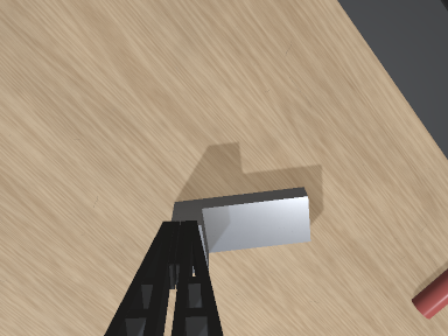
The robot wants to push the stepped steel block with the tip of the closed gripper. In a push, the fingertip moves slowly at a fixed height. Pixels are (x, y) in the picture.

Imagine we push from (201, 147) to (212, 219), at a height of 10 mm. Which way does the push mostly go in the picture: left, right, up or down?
down

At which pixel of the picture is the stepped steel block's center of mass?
(230, 226)

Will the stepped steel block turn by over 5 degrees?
Yes
